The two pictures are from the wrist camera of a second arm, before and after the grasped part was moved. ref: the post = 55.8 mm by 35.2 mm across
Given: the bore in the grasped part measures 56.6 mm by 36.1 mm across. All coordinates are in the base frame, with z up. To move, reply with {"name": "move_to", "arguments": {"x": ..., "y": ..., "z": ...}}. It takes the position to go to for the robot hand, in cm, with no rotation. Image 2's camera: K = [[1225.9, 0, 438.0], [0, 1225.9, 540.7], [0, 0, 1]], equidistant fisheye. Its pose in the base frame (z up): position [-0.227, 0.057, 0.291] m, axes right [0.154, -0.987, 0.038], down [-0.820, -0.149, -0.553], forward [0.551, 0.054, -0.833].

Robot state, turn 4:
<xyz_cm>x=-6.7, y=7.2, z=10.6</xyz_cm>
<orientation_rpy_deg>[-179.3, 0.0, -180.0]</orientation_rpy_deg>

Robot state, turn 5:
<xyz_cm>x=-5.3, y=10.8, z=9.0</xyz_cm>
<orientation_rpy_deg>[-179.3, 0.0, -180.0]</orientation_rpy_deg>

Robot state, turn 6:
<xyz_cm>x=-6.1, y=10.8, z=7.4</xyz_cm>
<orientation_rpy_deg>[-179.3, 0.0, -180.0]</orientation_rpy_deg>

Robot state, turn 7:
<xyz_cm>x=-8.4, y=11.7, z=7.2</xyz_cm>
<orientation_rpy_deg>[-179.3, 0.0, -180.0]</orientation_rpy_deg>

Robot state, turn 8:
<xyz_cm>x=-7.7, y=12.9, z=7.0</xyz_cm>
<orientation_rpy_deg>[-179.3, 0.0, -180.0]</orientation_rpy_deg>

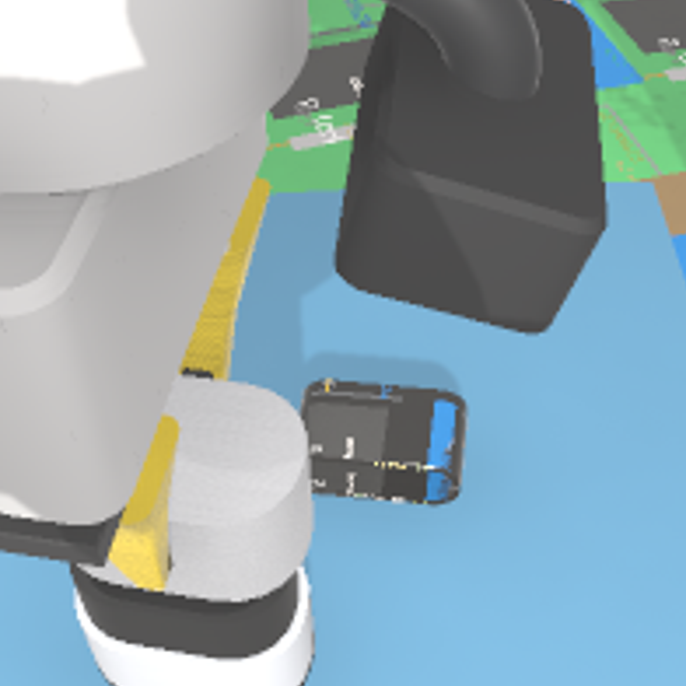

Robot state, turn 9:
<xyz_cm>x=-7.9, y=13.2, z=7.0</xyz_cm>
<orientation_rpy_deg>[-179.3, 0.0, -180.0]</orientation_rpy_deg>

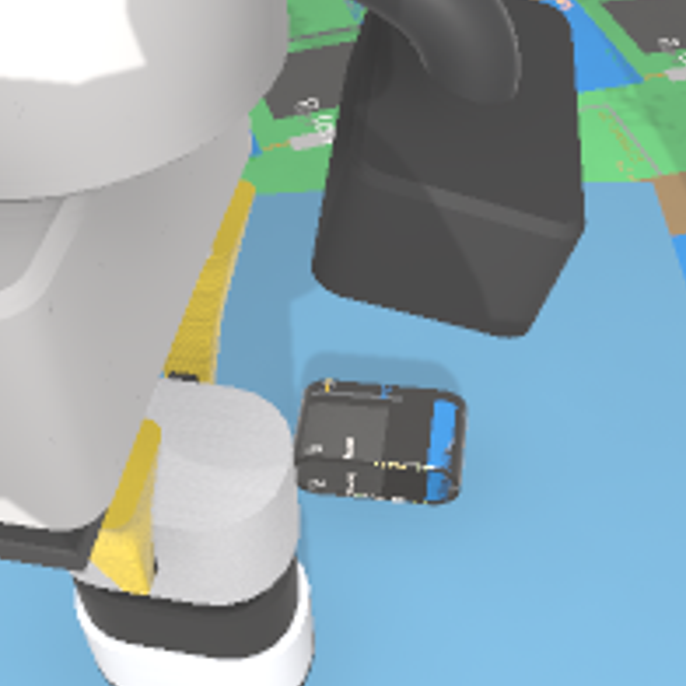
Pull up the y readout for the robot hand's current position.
13.2

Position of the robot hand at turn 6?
x=-6.1, y=10.8, z=7.4

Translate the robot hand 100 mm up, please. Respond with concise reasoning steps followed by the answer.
Now at x=-7.9, y=13.2, z=7.0
Move by x=0.0, y=0.0, z=10.0
x: -7.9 + 0.0 = -7.9
y: 13.2 + 0.0 = 13.2
z: 7.0 + 10.0 = 17.0
So: {"name": "move_to", "arguments": {"x": -7.9, "y": 13.2, "z": 17.0}}

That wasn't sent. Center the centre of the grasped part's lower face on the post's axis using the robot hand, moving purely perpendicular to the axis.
{"name": "move_to", "arguments": {"x": -7.9, "y": 13.2, "z": 7.0}}
